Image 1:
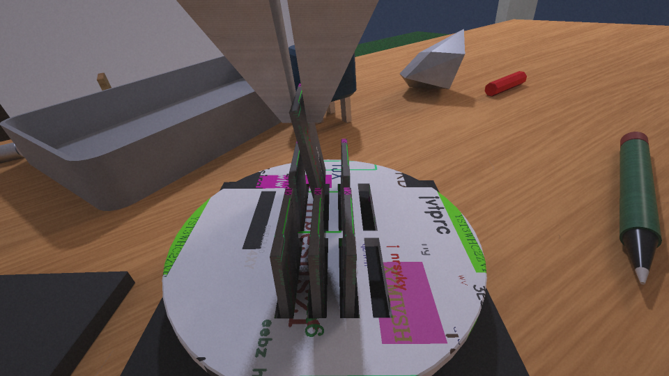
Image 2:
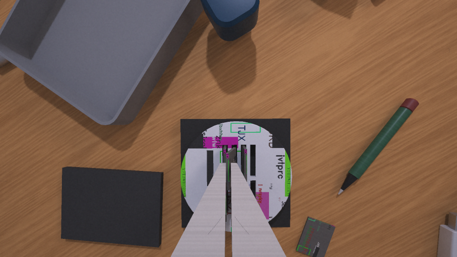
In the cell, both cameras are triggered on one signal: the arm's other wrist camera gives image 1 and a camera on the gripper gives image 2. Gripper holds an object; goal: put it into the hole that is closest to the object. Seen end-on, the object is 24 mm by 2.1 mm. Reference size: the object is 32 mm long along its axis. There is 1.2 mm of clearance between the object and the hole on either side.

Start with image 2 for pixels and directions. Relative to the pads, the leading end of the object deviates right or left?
Right
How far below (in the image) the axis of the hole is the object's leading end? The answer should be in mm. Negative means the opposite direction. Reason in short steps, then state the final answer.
Leading end at x=234, y=162, hole at x=234, y=160
Gap along the axis ≈ 6.5 mm
Pushed straight in, it lands at x=234, y=161
Its miss has a component of 0.2 px down in the image
Scale that way ≈ 1.21 px/mm
Offset = 0.2 / 1.21 = 0.2 mm
Answer: 0.2
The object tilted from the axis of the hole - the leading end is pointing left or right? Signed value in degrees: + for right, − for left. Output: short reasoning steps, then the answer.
Leading end at x=234, y=162
30 mm back along its center line: x=227, y=171
If it were straight, that would be at x=236, y=171
The difference has a component of 8.1 px left
At about 1.54 px/mm, that's 8.1 / 1.54 = 5.3 mm
Its rear end leans asin(5.3 / 30) = 10° that way, so its leading end points right
Answer: 10
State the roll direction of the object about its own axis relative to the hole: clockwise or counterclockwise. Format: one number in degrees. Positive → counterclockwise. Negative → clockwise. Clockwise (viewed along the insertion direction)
0
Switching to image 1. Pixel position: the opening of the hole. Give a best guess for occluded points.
x=322, y=205
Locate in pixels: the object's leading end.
x=322, y=189
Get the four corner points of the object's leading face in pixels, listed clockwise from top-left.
x=320, y=171, x=326, y=170, x=323, y=212, x=317, y=212
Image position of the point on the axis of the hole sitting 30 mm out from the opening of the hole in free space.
x=319, y=122
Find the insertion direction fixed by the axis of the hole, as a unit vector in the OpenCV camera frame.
[0.01, 0.83, 0.56]
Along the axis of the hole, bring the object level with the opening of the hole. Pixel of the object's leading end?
x=322, y=205
